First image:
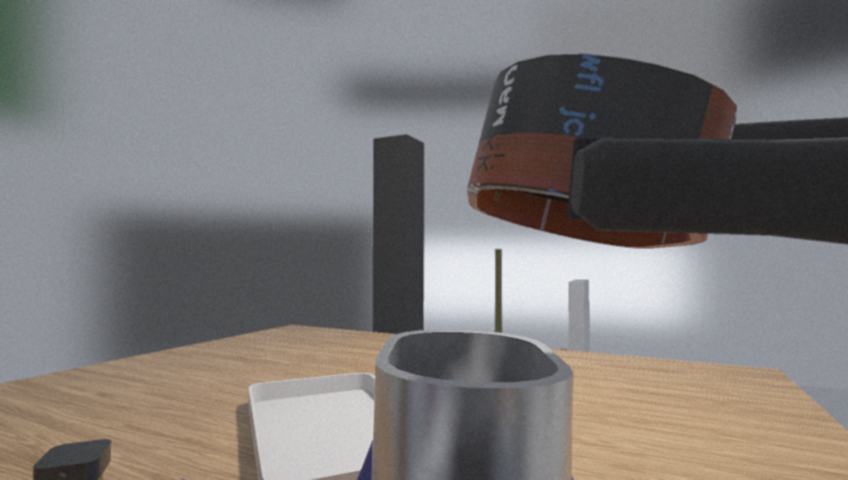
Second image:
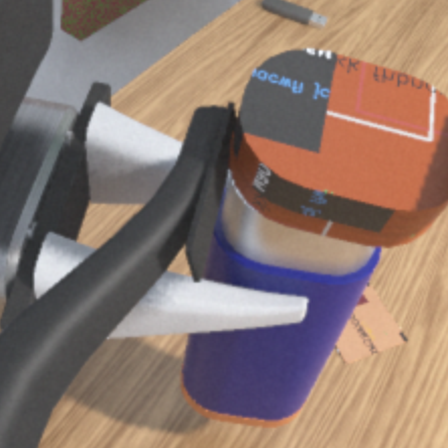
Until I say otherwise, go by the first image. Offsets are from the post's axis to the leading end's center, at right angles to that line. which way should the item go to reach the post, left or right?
left
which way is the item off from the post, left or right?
right
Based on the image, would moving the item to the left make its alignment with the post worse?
No
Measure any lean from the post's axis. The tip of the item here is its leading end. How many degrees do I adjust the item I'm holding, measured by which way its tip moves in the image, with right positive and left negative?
13°
